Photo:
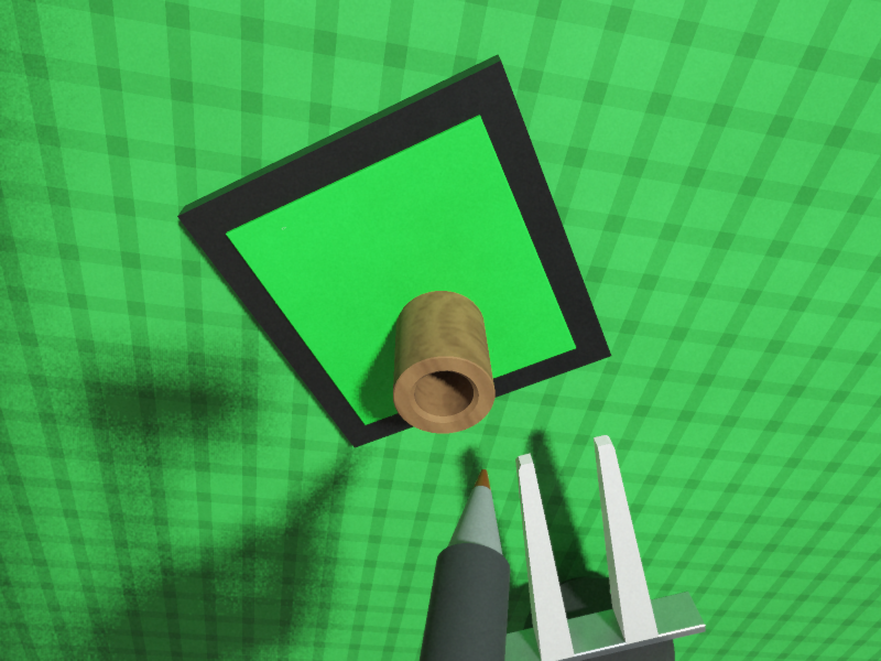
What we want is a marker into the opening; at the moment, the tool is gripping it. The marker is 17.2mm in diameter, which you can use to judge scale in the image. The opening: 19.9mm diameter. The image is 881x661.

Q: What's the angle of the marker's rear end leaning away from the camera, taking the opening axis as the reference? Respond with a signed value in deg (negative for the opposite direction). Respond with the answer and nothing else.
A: -1
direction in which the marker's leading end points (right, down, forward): [0.14, -0.57, 0.81]
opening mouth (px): [444, 397]
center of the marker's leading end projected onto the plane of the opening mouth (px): [472, 373]
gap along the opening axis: 4.2 cm
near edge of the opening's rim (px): [441, 374]
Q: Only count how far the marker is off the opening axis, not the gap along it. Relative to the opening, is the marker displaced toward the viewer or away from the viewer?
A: Toward the viewer
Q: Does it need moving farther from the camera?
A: Yes.
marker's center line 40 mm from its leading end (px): [468, 609]
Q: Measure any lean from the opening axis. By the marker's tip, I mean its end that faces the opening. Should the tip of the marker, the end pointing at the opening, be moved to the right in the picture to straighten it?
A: No
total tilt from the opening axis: 10°
